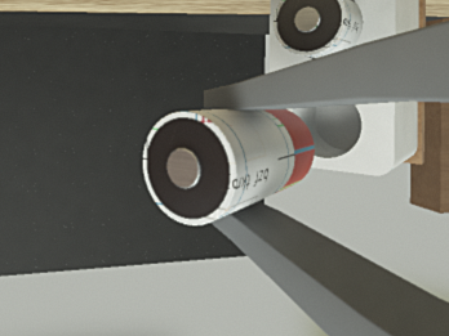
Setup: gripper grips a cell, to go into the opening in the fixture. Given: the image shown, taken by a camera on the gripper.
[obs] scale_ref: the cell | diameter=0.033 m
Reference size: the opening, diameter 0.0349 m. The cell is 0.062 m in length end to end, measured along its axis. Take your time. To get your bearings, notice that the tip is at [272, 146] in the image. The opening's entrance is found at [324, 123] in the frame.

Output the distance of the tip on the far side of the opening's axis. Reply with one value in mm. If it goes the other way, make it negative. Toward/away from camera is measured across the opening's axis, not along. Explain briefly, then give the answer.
Tip at [272, 146], opening at [324, 123]
Gap along the axis ≈ 58.2 mm
Pushed straight in, it lands at [321, 135]
Its miss has a component of 6.0 px farther from the camera
Scale that way ≈ 2.02 px/mm
Offset = 6.0 / 2.02 = 3.0 mm
Answer: 3.0

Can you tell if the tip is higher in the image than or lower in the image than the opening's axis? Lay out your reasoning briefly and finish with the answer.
Tip at [272, 146], opening at [324, 123]
Gap along the axis ≈ 58.2 mm
Pushed straight in, it lands at [321, 135]
Its miss has a component of 11.0 px down in the image
Scale that way ≈ 2.01 px/mm
Offset = 11.0 / 2.01 = 5.5 mm
Answer: lower

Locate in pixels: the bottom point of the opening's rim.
[333, 157]

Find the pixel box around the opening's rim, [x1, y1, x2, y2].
[290, 89, 361, 158]

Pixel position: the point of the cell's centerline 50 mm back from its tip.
[205, 162]

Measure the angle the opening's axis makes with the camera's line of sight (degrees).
18 degrees
